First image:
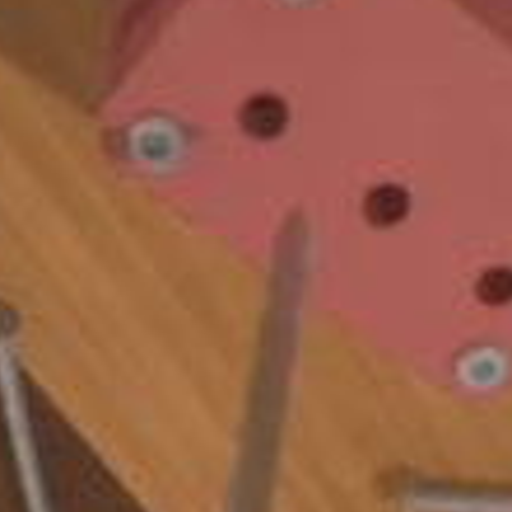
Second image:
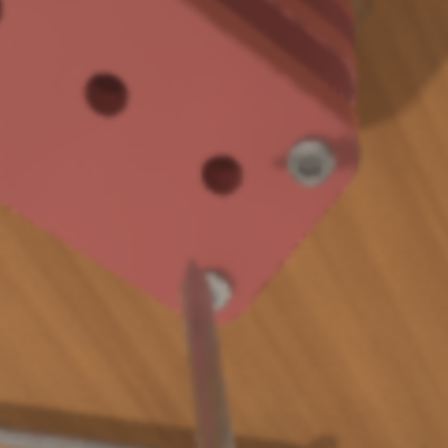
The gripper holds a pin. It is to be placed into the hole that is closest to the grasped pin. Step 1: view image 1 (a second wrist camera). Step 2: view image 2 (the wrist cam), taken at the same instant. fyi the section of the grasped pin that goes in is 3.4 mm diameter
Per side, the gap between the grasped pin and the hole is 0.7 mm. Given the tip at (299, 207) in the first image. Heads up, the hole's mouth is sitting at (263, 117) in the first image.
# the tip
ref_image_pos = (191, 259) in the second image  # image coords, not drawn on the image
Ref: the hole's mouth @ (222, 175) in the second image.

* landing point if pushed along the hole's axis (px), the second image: (198, 182)
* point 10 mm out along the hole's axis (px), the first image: (265, 180)
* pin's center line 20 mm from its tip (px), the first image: (275, 345)

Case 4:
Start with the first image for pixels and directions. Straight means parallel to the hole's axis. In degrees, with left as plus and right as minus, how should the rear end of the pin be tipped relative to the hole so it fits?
-7°

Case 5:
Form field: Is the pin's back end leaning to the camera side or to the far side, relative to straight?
The back end leans 3° to the camera side.

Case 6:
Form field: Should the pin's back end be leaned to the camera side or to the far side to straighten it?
The back end should be leaned 3° to the far side.
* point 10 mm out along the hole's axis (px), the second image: (218, 224)
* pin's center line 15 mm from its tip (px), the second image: (203, 350)
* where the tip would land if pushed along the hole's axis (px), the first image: (294, 108)

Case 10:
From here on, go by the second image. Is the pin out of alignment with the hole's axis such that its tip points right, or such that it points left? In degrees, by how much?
8 deg left

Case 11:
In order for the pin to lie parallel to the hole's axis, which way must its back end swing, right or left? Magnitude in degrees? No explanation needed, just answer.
8 deg left
